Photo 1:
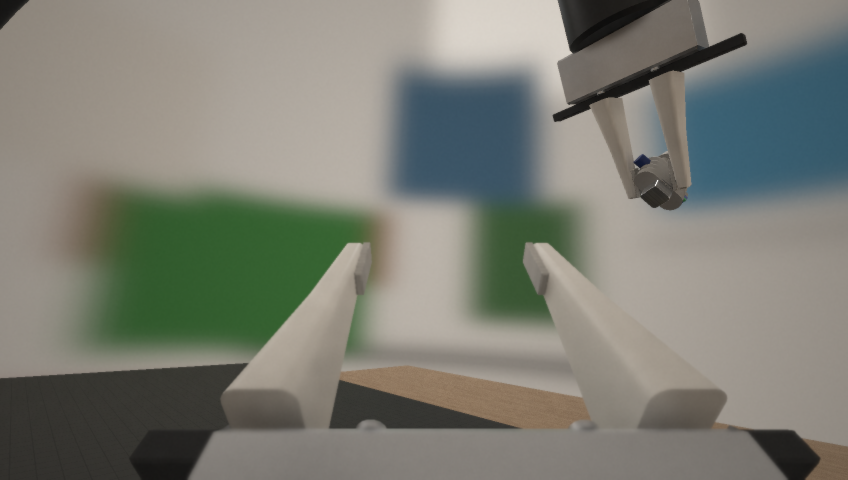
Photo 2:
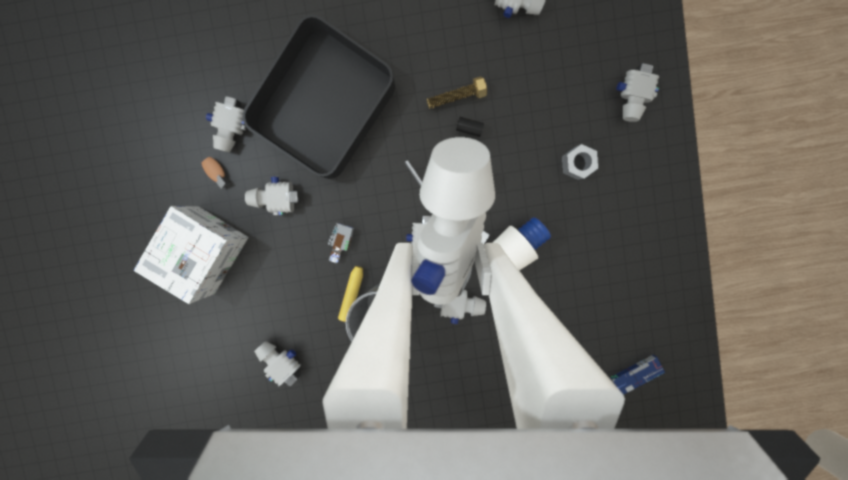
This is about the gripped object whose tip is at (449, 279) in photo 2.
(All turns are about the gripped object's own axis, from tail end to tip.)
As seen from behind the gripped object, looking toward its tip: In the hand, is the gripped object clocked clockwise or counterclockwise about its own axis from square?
clockwise
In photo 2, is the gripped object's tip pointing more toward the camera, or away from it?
away
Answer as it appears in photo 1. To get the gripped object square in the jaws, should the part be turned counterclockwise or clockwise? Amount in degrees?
clockwise, 26 degrees
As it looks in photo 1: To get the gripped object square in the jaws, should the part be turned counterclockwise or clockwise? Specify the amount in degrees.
clockwise, 26 degrees
